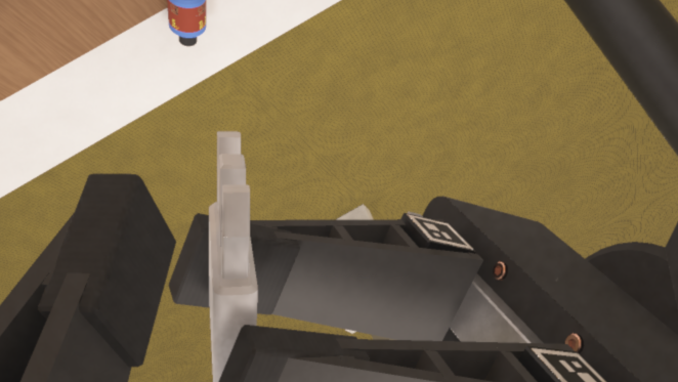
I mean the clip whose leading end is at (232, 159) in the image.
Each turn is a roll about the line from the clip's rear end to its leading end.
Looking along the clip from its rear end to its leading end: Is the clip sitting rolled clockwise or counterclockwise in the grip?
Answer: Counterclockwise
